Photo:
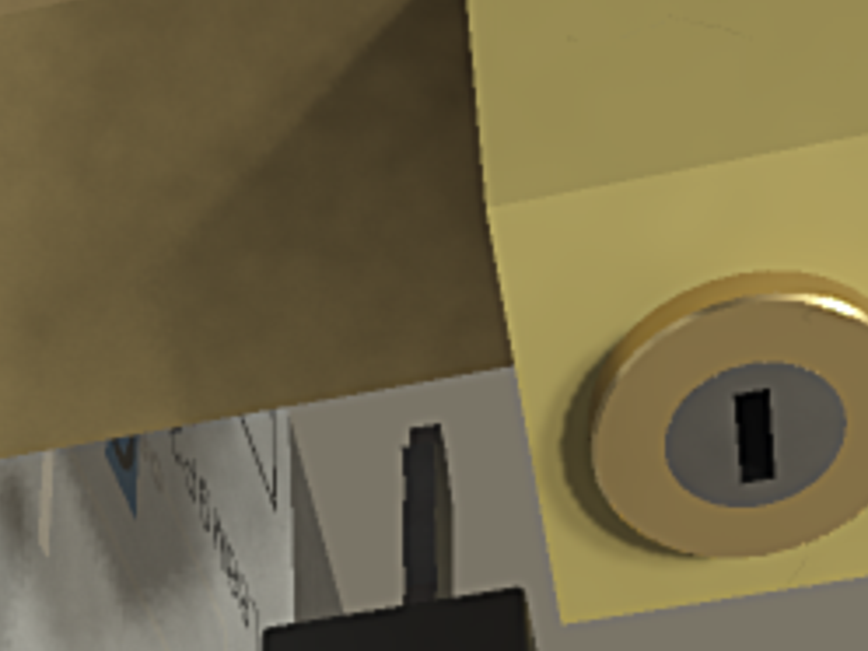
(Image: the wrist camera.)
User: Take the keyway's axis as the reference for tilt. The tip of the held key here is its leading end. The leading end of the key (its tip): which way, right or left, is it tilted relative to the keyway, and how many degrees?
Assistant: Right, 2°
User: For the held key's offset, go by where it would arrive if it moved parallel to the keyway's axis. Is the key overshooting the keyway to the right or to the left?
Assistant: left
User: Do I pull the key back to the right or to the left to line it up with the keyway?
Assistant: right
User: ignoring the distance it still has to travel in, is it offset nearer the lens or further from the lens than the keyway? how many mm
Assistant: nearer the lens, 8.8 mm
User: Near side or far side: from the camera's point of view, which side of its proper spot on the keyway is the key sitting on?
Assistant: Near side
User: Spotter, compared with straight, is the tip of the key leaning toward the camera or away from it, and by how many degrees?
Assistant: Away from the camera, 2°
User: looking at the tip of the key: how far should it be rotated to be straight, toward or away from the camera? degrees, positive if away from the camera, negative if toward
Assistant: -2°
